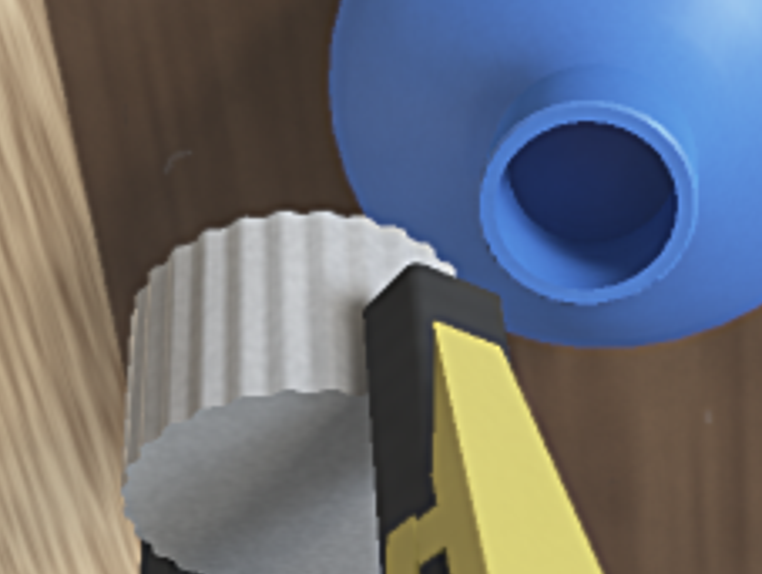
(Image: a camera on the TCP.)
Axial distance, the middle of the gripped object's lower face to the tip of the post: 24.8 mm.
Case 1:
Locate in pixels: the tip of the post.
(584, 207)

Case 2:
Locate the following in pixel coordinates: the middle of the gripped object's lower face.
(300, 329)

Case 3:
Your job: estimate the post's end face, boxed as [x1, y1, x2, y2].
[476, 102, 698, 307]

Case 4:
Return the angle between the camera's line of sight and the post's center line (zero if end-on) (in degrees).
19.9 deg

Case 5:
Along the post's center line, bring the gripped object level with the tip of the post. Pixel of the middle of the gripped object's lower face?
(361, 213)

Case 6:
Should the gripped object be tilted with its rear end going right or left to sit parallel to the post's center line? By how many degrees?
left, 18.9 deg

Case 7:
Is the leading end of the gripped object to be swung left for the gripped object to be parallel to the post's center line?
no

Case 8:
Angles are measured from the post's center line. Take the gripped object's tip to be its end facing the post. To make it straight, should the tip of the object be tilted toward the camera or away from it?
The tip should be tilted 22.0° away from the camera.

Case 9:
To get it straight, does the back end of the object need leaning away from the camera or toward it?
Toward the camera

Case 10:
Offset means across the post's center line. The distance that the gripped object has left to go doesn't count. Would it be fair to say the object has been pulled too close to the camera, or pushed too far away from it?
pushed

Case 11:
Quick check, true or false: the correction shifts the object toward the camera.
True
